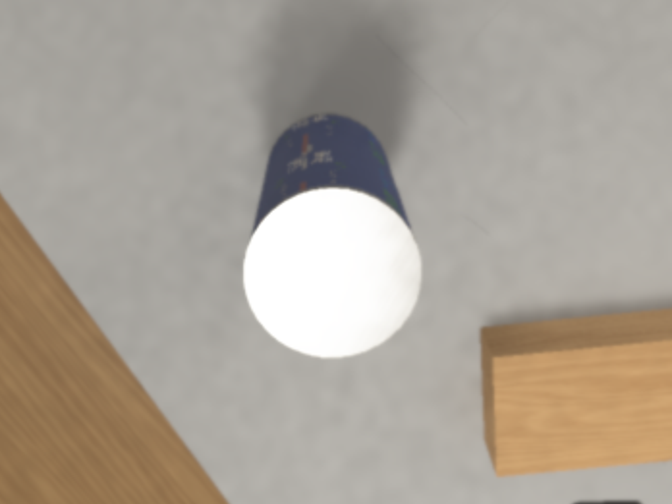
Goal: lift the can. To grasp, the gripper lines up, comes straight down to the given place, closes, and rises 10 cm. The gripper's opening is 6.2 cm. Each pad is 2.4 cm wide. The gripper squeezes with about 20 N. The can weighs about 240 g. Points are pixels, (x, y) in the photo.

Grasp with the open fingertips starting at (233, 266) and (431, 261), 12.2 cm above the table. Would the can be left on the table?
No.
